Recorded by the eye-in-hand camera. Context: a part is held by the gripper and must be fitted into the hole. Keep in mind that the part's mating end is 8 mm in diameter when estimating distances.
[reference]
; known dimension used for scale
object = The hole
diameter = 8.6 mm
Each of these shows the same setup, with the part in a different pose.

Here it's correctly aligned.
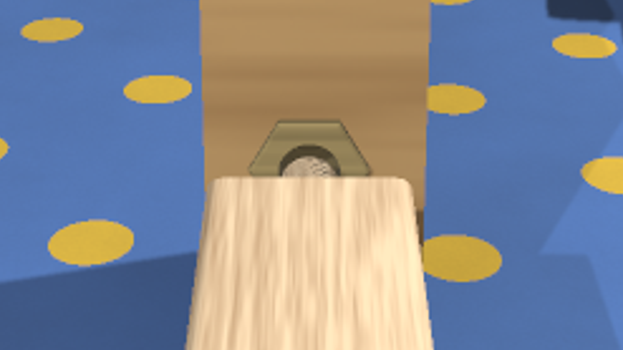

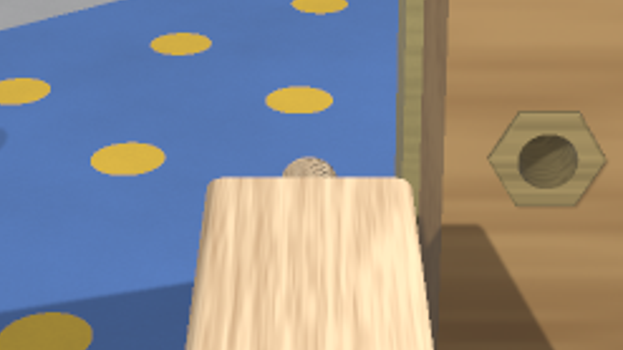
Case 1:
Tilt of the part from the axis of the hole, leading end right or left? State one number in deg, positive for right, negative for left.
0
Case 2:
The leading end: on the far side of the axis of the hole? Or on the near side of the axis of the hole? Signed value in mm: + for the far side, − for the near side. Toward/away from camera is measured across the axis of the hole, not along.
-7.0
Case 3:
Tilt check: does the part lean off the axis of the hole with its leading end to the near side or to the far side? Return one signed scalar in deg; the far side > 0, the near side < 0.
-2
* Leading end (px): (309, 181)
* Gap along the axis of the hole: 7.0 mm

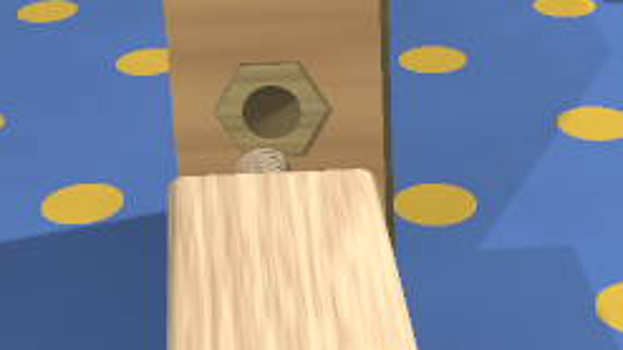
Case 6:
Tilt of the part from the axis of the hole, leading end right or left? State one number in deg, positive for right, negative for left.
-5
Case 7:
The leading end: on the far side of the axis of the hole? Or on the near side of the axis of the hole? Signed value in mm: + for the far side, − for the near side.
2.2
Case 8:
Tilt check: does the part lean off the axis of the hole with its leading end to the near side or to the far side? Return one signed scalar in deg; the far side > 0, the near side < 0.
-1
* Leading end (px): (262, 173)
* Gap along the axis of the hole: 14.6 mm
